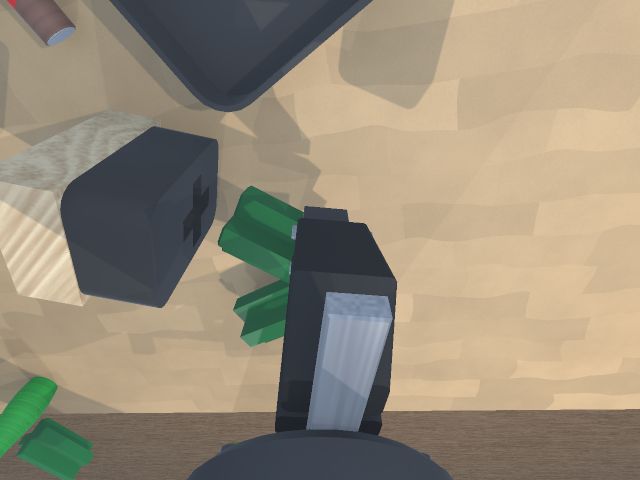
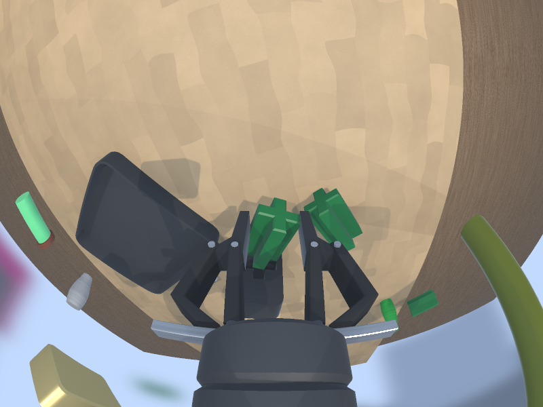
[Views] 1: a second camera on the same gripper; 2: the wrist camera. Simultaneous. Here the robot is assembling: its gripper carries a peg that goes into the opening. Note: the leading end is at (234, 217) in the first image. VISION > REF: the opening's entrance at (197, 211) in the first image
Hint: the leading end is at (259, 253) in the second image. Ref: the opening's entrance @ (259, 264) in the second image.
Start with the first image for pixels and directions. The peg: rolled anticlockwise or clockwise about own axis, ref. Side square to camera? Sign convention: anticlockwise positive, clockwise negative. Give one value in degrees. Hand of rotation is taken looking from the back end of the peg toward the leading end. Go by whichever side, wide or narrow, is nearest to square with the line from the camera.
36
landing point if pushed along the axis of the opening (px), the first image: (197, 210)
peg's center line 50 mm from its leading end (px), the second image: (277, 219)
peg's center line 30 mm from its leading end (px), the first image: (291, 246)
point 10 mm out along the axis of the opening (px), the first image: (218, 216)

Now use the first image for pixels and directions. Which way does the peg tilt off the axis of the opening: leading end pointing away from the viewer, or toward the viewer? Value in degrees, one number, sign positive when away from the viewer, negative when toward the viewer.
-1
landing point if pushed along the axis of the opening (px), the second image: (258, 264)
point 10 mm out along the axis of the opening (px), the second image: (259, 258)

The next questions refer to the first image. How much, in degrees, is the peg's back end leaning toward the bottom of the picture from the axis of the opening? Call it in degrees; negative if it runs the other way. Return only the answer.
16

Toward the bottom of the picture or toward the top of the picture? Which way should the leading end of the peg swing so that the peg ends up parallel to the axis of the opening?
down

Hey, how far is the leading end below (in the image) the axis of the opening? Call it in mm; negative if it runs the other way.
-0.7

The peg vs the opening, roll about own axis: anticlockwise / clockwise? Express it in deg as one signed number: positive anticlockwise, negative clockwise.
-1
